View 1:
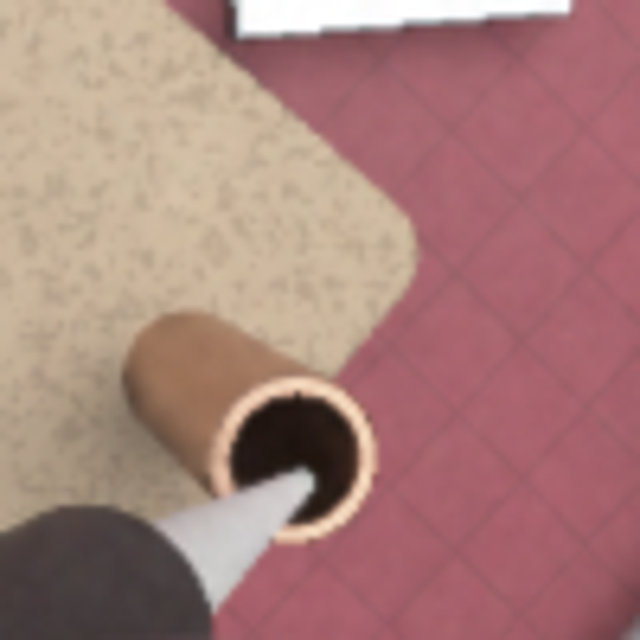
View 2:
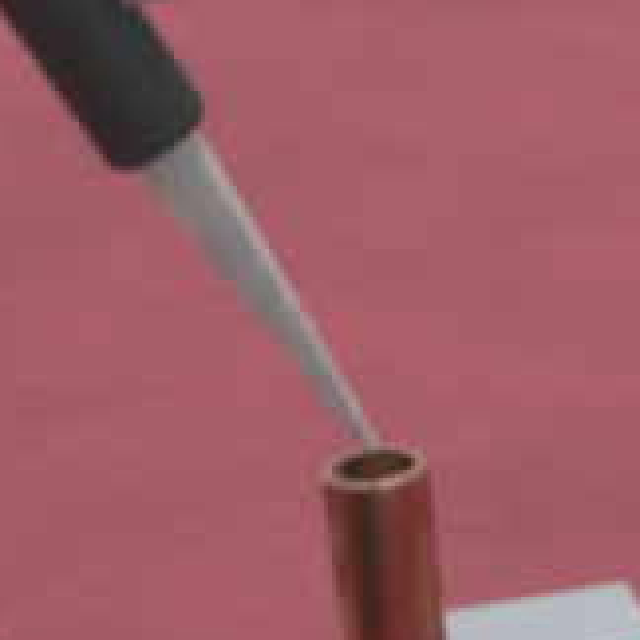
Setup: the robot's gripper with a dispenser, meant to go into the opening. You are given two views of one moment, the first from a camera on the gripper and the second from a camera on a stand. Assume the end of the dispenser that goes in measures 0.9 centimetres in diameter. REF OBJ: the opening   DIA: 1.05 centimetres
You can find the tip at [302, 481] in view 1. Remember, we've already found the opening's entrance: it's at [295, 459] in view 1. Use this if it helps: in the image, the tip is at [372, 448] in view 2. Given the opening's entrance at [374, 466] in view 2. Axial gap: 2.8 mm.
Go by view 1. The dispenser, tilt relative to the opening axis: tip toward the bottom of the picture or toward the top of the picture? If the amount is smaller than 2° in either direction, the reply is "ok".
ok
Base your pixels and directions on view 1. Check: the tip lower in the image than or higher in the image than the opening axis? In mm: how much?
Lower, 1.2 mm
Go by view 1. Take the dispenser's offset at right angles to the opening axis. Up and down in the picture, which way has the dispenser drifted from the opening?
Down
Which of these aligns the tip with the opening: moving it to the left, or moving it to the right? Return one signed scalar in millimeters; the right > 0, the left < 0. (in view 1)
0.0
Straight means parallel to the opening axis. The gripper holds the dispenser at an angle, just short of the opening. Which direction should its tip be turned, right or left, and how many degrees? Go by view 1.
Left, 26.1 degrees
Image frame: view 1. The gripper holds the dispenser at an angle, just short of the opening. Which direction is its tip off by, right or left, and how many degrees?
Right, 26.1 degrees
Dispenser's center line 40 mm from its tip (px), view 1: [135, 599]
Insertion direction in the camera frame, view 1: [0.01, -0.14, 0.99]
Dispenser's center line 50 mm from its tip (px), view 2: [146, 118]
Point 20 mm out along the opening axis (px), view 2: [356, 312]
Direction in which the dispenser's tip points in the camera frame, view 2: [0.53, 0.75, 0.39]
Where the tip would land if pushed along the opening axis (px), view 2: [375, 469]
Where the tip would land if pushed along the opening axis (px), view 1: [294, 475]
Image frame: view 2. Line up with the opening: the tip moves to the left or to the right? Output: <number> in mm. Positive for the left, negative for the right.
0.0
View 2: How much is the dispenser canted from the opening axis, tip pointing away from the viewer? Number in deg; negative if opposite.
1.5
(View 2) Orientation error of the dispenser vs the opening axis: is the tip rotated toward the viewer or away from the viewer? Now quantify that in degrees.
Away, 1.5°
